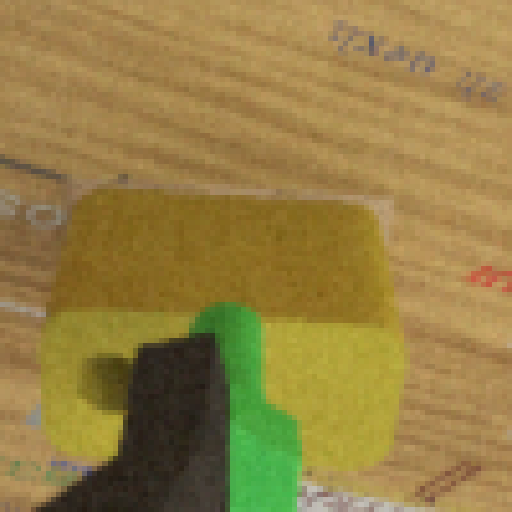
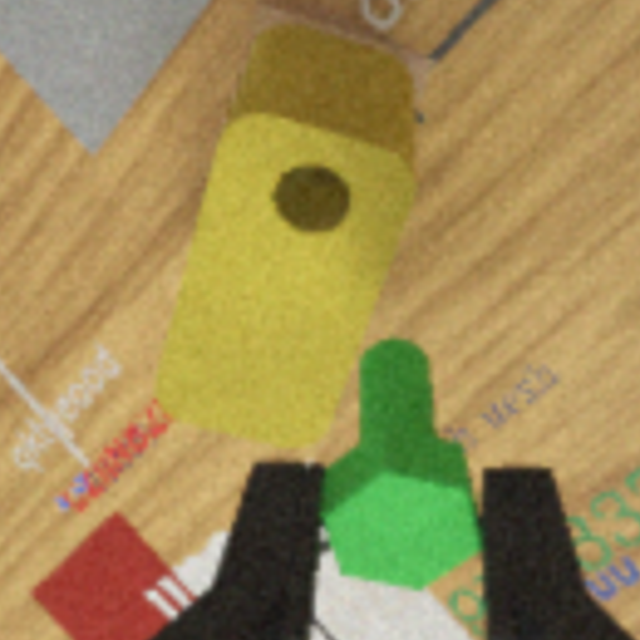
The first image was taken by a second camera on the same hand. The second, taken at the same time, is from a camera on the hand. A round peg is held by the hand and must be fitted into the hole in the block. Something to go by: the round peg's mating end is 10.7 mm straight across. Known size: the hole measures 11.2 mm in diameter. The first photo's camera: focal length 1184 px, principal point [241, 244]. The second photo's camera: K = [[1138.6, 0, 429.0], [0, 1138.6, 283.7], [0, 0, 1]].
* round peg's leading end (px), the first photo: [227, 334]
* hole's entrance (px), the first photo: [110, 385]
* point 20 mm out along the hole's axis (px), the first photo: [97, 470]
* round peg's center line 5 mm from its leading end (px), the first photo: [226, 353]
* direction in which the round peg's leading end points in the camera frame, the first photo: [0.01, -0.47, 0.88]
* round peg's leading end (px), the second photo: [394, 368]
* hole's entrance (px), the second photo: [311, 199]
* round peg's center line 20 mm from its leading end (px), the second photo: [399, 455]
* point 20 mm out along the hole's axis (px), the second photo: [300, 269]
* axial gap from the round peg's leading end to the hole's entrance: 11 mm
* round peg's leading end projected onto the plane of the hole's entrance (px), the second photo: [395, 327]
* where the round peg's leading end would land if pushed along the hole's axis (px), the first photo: [227, 293]
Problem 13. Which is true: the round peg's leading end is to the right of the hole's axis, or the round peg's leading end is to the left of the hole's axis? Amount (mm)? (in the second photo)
14 mm right
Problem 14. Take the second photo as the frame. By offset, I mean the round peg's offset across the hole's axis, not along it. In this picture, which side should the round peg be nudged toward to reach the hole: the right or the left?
It should be nudged toward the left.
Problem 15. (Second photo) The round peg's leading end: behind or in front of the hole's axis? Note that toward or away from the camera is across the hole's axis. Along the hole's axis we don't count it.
behind
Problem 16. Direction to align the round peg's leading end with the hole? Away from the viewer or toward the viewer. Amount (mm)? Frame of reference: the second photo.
21 mm toward
